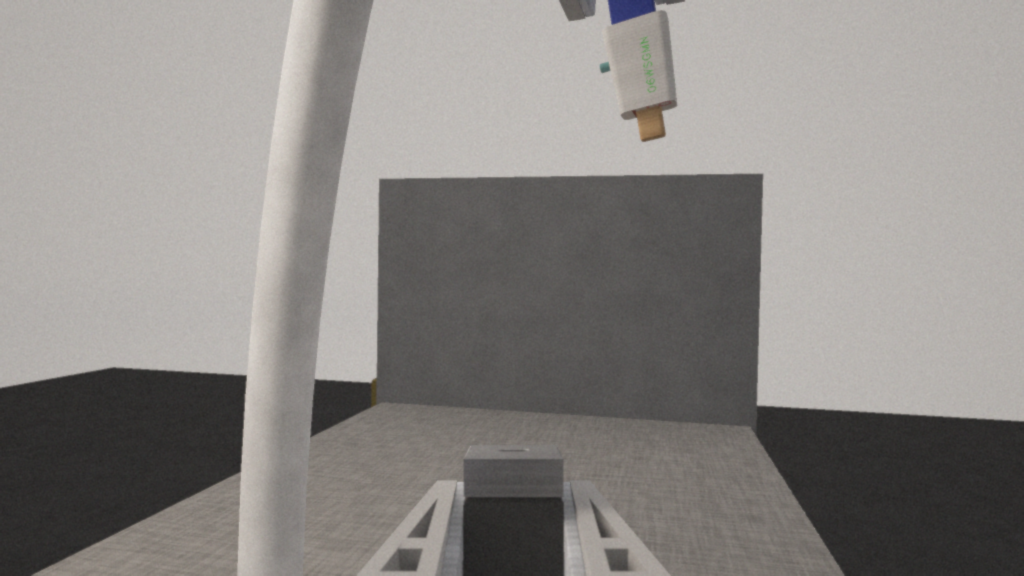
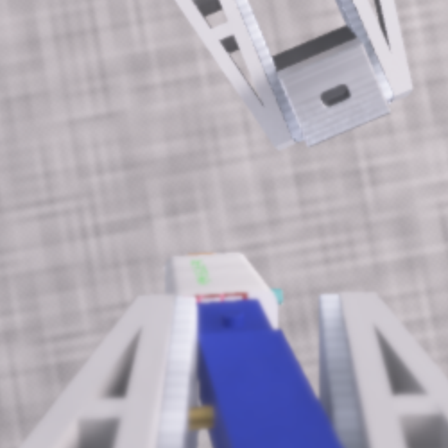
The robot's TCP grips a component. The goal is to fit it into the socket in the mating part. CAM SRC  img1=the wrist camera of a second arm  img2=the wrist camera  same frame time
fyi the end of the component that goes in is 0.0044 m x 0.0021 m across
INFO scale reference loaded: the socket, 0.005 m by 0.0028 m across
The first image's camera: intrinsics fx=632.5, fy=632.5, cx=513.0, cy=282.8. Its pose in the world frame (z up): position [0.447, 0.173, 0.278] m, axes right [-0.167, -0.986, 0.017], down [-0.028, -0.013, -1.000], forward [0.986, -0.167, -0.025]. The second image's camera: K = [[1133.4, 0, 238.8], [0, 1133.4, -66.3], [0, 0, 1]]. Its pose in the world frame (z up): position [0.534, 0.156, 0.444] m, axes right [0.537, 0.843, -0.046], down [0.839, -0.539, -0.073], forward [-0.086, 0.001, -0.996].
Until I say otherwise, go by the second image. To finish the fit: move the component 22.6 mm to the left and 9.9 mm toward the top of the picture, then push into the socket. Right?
No. That move goes the wrong way. Swing the component's rear end 7° to the left and 3° toward the bottom of the picture, pivoting on its leading end. Twist it 22° anticlockwise, as seen from its rear end. Move the component 22.6 mm to the right and 9.9 mm toward the top of the picture. Then guide it straight in.
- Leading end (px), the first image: (653, 138)
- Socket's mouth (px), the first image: (513, 450)
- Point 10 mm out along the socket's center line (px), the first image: (513, 388)
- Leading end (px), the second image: (200, 261)
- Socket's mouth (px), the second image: (335, 95)
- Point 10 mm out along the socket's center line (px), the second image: (342, 107)
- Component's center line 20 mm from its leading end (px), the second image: (221, 315)
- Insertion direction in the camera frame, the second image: [-0.03, -0.05, 1.00]
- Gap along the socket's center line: 53.6 mm
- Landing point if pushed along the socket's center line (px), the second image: (203, 154)
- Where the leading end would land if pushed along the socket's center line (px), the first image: (661, 449)

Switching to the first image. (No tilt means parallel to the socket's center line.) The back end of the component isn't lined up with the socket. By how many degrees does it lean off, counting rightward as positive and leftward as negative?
-7°

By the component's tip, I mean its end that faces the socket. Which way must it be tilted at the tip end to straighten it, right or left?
left
